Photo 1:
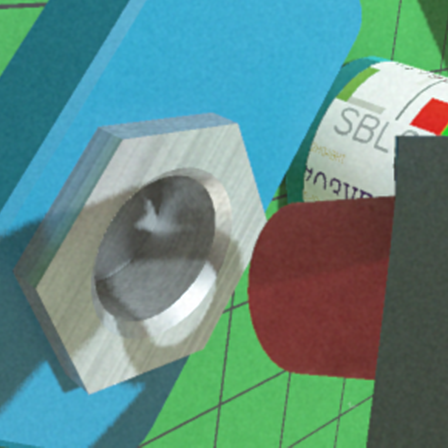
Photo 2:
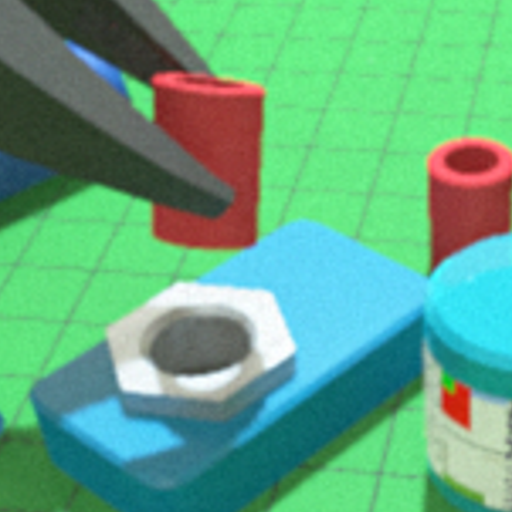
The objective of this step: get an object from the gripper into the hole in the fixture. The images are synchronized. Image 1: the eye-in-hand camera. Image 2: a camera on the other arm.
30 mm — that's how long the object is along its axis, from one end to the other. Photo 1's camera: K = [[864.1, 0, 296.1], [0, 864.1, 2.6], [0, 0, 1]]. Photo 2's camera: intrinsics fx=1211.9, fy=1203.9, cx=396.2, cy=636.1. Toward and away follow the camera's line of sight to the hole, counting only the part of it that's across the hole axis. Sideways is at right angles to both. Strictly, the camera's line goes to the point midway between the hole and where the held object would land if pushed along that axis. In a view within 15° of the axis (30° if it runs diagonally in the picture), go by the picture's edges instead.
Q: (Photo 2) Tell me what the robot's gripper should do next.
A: Swing the object's rear end 12° left and 20° toward the camera, pivoting on its leading end. Move the object 5.3 mm left and 2.1 mm toward the camera. Then push it straight in.
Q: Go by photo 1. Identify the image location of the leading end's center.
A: [302, 285]
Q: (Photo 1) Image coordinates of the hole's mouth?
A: [166, 253]
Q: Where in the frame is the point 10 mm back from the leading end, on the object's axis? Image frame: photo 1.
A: [363, 285]
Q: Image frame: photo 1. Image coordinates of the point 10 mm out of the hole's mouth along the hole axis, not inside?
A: [211, 280]
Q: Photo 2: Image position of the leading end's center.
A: [205, 238]
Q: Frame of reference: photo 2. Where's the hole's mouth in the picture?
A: [199, 339]
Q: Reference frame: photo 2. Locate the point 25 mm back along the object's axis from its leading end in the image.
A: [208, 108]
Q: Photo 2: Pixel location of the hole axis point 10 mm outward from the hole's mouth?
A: [191, 301]
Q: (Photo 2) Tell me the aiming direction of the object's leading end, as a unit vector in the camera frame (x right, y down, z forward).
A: [-0.11, 0.86, 0.49]
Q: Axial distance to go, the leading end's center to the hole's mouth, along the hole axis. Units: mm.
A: 23.1 mm
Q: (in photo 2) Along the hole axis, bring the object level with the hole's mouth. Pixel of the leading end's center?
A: [221, 329]
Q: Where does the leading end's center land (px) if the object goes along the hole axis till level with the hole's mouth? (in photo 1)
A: [190, 221]
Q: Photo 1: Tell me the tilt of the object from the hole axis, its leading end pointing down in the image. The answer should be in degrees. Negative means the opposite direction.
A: +21
